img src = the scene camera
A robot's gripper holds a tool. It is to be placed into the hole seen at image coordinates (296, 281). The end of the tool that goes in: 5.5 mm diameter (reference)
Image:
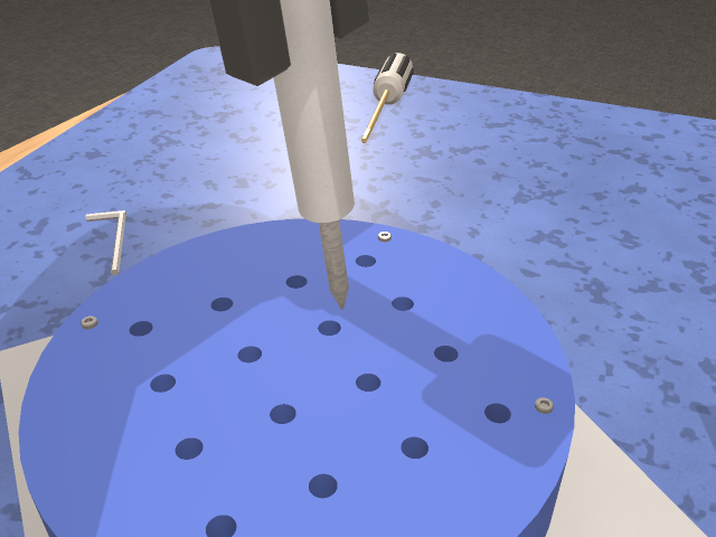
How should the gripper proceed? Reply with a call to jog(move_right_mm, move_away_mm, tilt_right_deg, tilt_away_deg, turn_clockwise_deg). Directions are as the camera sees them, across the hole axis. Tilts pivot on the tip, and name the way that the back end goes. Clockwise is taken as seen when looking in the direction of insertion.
jog(-13.4, 17.0, 6, 5, 0)

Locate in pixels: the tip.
(342, 308)

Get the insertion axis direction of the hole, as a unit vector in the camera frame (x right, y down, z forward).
[0.00, 0.80, 0.60]

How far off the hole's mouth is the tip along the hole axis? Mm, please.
2.6 mm

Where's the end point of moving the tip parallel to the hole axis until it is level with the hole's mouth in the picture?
(342, 315)

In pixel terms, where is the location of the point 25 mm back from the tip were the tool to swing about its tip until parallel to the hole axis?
(341, 237)
